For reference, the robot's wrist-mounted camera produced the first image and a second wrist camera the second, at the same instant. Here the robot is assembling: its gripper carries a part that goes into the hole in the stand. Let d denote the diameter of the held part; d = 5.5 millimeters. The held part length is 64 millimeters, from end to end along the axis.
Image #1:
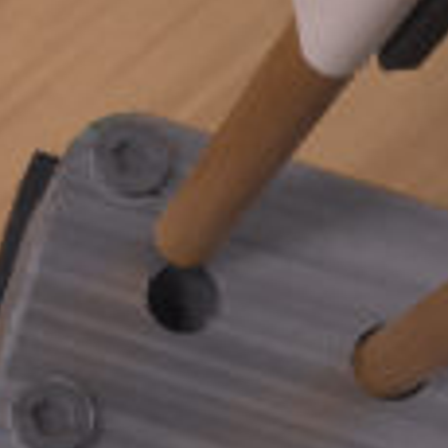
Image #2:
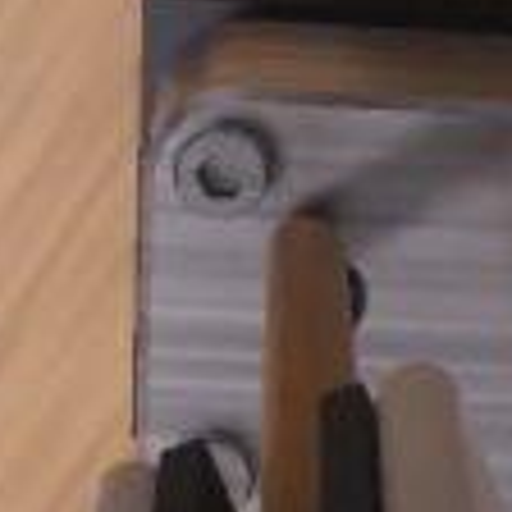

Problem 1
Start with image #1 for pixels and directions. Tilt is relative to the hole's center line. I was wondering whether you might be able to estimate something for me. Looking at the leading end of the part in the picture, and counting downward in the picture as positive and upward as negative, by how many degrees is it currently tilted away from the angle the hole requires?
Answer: +4°

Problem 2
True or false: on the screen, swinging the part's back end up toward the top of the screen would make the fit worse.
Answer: True

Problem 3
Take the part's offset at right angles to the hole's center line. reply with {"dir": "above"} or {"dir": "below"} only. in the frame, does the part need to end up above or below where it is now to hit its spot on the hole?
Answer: {"dir": "below"}

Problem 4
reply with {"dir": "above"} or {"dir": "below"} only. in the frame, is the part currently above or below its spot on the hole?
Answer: {"dir": "above"}
